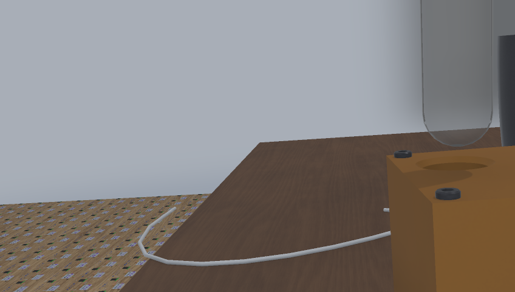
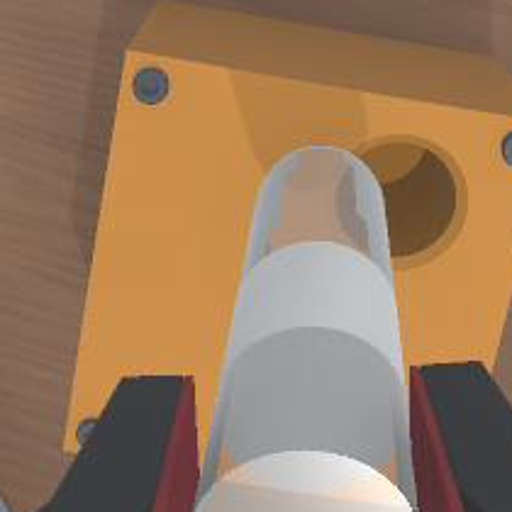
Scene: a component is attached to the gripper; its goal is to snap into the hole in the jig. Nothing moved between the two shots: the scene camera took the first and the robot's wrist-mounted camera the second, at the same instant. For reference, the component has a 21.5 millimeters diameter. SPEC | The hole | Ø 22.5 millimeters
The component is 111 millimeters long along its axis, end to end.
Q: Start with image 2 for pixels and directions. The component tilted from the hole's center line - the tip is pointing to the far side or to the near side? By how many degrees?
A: 0.2 deg to the near side
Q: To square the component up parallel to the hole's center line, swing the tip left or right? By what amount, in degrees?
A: 2.5 deg left
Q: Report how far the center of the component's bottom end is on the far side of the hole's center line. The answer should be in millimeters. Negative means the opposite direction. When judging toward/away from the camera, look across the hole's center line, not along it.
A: -8.2
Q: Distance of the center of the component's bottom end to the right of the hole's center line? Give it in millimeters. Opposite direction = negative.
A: -12.9
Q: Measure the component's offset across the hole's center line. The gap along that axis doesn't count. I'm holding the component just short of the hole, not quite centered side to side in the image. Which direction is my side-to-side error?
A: Leftward.
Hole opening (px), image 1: (454, 162)
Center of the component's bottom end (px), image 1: (457, 145)
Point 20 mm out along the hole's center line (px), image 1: (452, 105)
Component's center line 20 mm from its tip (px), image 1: (456, 83)
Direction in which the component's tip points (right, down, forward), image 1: [0.07, 0.98, 0.18]
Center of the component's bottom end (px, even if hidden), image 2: (320, 190)
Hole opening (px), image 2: (397, 203)
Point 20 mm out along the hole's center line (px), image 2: (407, 239)
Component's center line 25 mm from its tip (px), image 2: (318, 239)
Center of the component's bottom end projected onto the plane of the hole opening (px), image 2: (319, 176)
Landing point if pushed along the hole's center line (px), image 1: (458, 171)
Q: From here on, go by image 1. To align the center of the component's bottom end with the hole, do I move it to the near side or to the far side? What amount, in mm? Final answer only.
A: 15.3 mm to the far side
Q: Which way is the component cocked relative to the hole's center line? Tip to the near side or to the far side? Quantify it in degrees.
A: 1.9 deg to the far side
